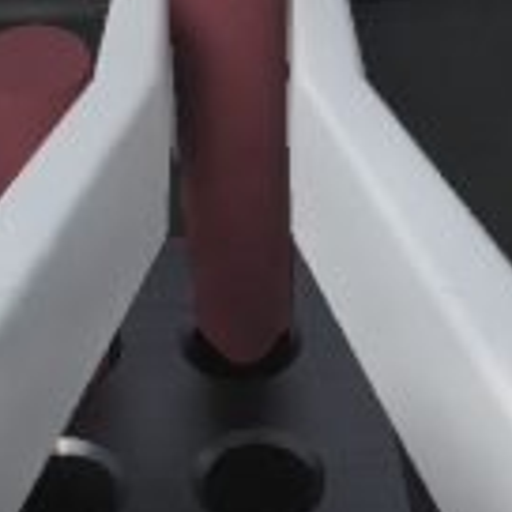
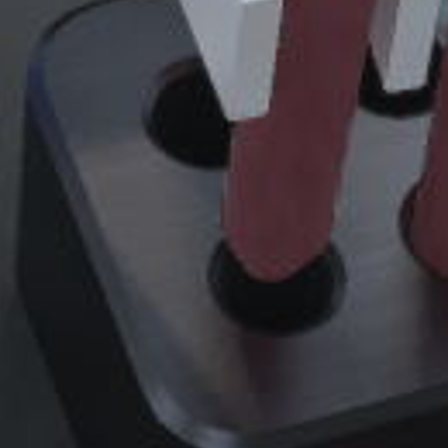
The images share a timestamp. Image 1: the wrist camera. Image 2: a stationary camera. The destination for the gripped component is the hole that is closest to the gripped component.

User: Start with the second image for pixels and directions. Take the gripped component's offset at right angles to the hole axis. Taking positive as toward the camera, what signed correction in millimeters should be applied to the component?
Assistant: +1.7 mm
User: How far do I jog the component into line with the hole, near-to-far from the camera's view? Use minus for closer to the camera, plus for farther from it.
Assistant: -1.7 mm
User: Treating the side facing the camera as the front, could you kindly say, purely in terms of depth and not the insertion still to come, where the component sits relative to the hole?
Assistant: Behind it
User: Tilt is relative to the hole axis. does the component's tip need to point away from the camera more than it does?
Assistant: yes
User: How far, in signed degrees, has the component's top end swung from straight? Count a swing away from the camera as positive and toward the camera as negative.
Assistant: +3°
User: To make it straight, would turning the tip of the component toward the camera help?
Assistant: No
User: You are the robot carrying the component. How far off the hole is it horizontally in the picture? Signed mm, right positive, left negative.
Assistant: -1.2 mm
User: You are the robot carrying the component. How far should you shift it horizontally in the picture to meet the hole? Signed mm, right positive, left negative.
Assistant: +1.2 mm
